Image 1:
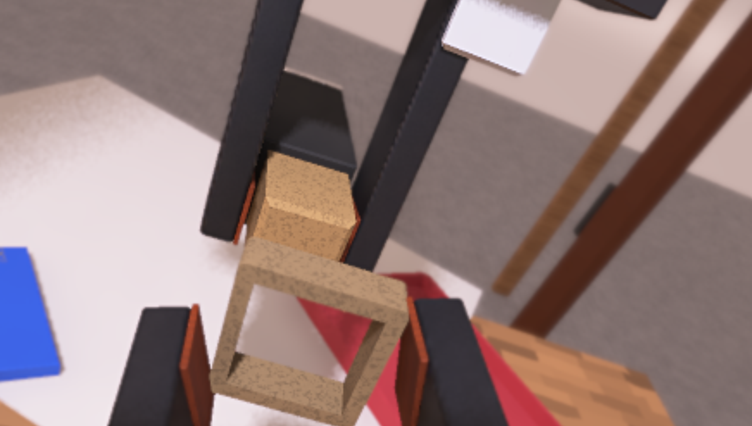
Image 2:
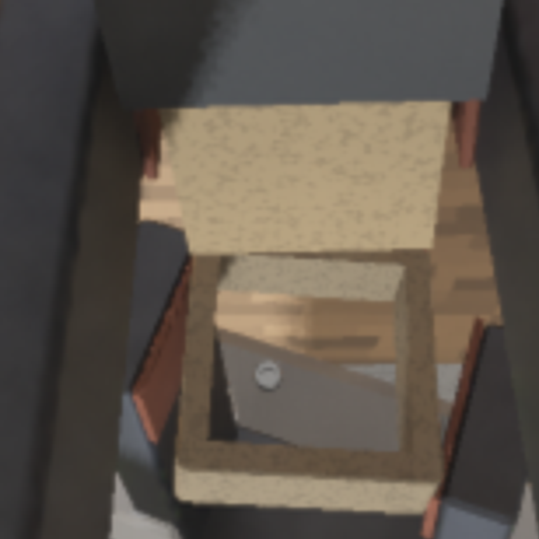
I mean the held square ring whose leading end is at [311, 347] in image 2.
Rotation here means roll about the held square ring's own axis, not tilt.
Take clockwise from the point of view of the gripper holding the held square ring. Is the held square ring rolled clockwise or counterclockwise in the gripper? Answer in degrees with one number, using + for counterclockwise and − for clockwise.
-18
